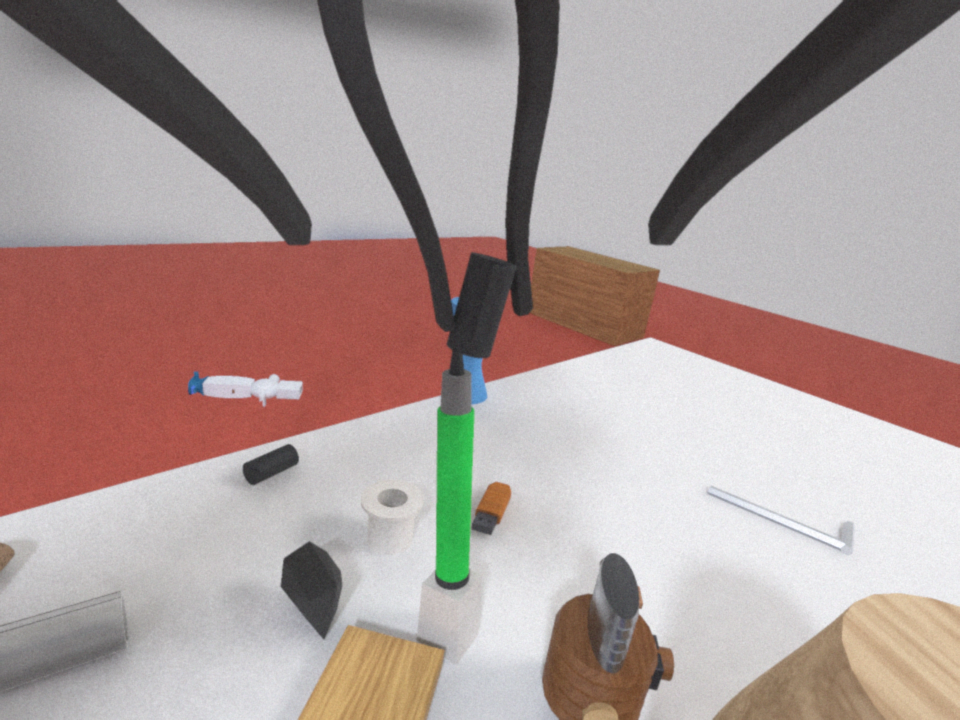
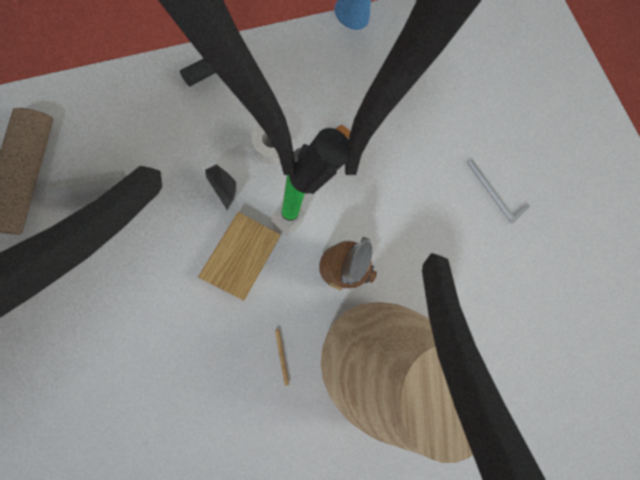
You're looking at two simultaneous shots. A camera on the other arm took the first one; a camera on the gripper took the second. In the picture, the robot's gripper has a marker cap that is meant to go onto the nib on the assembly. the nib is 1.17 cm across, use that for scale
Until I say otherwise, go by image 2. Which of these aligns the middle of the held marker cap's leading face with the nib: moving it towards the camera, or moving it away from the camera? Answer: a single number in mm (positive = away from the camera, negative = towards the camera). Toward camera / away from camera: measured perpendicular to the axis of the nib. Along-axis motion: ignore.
+19.0
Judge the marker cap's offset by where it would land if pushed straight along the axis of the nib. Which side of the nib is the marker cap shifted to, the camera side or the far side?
The camera side, 19.0 mm.
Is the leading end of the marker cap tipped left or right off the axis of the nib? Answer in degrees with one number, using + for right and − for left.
-14
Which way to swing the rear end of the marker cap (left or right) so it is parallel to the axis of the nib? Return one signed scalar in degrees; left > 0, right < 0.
+14
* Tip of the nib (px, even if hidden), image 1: (457, 348)
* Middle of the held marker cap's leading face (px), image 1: (468, 350)
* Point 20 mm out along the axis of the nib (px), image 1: (458, 293)
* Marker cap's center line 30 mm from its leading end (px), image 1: (493, 258)
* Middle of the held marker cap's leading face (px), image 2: (304, 178)
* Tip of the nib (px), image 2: (305, 146)
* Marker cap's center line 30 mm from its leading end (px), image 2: (334, 146)
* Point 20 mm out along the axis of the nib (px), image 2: (311, 121)
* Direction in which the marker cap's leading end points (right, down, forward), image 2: [-0.40, 0.20, 0.89]
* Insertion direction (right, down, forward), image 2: [-0.17, 0.23, 0.96]
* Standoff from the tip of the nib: 5.7 mm
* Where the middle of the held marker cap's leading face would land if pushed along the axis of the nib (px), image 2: (302, 183)
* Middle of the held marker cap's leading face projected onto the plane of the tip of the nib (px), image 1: (467, 367)
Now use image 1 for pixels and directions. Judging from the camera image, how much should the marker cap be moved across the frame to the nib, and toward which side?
3.7 mm toward the left
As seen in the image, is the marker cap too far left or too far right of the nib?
Too far right
